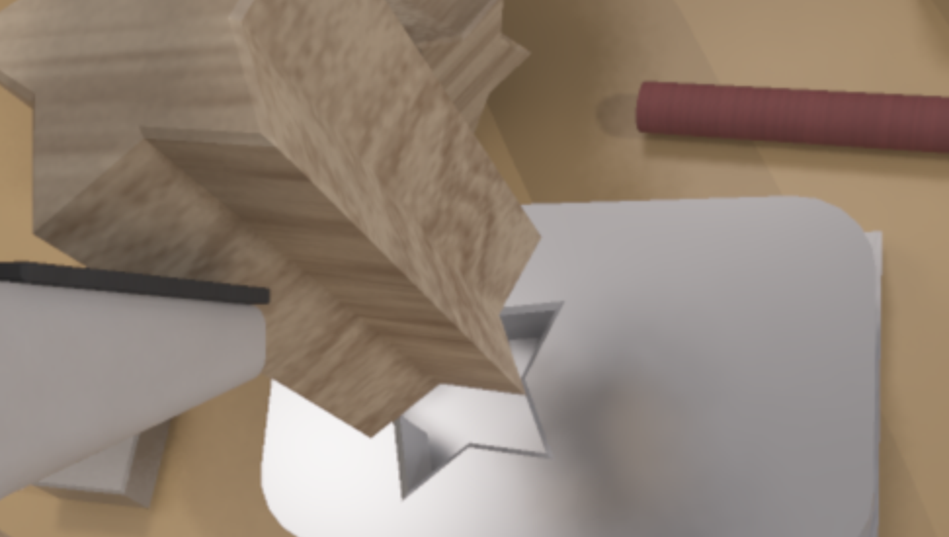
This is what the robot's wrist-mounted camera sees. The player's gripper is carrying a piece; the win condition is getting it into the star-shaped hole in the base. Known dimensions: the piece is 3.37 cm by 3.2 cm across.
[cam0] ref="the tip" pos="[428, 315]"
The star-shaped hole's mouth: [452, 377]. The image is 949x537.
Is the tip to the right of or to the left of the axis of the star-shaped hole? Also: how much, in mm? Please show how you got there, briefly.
Tip at [428, 315], star-shaped hole at [452, 377]
Gap along the axis ≈ 35.0 mm
Pushed straight in, it lands at [499, 378]
Its miss has a component of 46.6 px to the right
Scale that way ≈ 6.23 px/mm
Offset = 46.6 / 6.23 = 7.5 mm
Answer: Right, 7.5 mm

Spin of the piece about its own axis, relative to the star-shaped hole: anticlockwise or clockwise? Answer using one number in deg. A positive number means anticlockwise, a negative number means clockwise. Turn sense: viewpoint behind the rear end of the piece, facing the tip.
-1

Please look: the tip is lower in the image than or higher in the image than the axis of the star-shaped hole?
Lower

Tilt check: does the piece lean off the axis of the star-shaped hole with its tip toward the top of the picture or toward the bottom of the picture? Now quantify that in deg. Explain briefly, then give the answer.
Tip at [428, 315]
50 mm back along its center line: [261, 156]
If it were straight, that would be at [262, 169]
The difference has a component of 12.8 px toward the top of the picture
At about 9.79 px/mm, that's 12.8 / 9.79 = 1.3 mm
Its rear end leans asin(1.3 / 50) = 1° that way, so its tip points toward the bottom of the picture
Answer: Down, 1°

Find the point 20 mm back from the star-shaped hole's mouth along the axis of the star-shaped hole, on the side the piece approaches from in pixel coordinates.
[411, 344]

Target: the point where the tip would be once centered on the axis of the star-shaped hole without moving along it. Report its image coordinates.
[373, 315]
